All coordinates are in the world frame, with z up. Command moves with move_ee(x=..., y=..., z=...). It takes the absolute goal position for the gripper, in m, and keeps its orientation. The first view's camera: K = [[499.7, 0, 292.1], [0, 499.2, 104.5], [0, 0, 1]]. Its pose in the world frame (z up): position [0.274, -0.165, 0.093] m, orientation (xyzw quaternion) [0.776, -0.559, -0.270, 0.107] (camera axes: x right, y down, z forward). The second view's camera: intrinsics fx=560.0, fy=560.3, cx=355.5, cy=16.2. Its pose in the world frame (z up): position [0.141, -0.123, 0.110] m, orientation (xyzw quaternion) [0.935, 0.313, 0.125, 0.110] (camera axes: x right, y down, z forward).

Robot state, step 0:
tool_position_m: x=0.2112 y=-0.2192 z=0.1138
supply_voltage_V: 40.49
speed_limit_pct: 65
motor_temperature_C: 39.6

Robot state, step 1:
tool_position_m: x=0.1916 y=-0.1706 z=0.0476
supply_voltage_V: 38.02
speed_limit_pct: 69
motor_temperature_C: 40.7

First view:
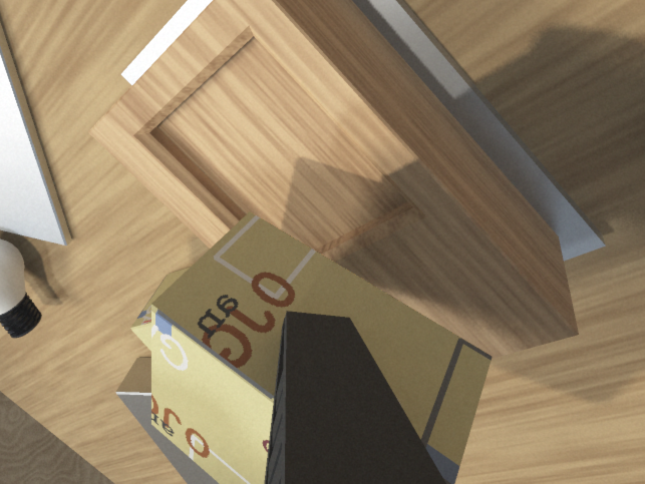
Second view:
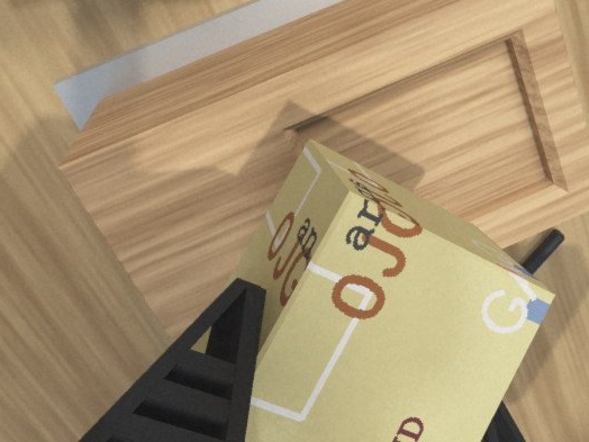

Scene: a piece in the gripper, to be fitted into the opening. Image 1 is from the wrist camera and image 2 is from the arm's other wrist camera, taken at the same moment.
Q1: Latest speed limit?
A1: 69%

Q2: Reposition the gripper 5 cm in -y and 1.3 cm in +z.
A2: move_ee(x=0.1916, y=-0.2206, z=0.0606)
